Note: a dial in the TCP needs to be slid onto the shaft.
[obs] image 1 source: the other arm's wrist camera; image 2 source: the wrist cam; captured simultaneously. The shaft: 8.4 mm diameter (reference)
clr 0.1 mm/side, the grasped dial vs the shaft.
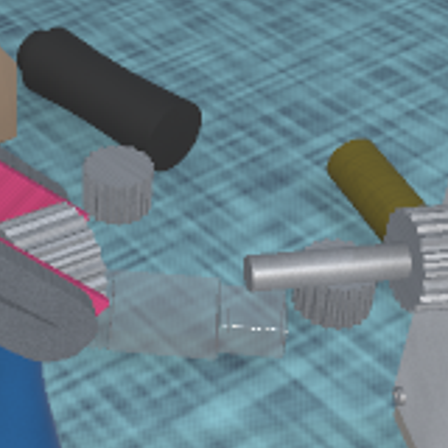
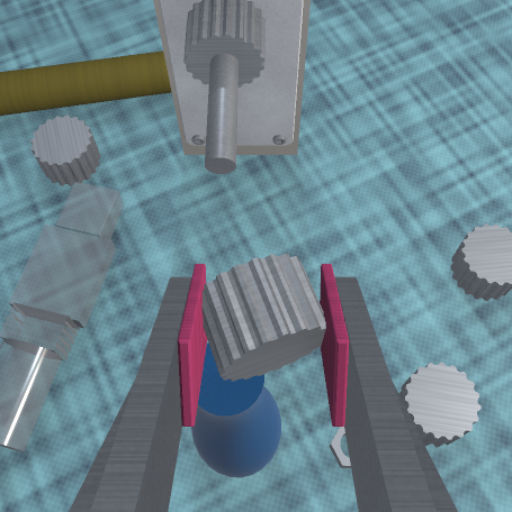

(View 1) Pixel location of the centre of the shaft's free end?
(248, 273)

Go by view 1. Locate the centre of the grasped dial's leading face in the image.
(78, 255)

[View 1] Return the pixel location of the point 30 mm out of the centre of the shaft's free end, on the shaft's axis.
(116, 285)

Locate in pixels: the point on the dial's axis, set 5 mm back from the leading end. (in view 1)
(58, 262)

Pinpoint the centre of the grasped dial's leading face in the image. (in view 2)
(248, 283)

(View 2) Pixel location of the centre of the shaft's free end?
(220, 166)

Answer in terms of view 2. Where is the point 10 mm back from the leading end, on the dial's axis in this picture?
(265, 326)

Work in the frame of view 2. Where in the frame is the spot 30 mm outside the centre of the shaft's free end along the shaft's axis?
(216, 270)

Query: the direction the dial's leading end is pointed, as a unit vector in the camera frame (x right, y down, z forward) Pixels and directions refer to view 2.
[-0.36, -0.81, 0.47]

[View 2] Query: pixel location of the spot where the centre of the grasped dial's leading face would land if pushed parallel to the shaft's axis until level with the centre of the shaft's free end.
(250, 128)

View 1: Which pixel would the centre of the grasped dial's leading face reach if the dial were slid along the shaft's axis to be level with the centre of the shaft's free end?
(266, 239)

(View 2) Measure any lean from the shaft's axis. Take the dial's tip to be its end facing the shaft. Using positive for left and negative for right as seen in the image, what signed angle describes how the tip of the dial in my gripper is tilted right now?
21°

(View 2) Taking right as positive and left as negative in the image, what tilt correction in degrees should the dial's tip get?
21°

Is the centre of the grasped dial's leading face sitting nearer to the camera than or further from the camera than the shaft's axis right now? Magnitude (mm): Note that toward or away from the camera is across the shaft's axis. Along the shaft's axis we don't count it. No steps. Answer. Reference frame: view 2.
18.1 mm nearer

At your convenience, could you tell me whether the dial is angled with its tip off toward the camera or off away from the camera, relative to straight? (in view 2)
Away

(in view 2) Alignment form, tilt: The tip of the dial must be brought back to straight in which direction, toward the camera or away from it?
The tip must be brought back 2° toward the camera.

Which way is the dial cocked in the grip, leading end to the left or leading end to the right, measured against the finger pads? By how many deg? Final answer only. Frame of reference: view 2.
21 deg left

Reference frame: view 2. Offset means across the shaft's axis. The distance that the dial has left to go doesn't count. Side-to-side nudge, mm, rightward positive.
-7.4 mm

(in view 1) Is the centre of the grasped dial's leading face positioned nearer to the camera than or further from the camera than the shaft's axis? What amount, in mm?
18.2 mm nearer
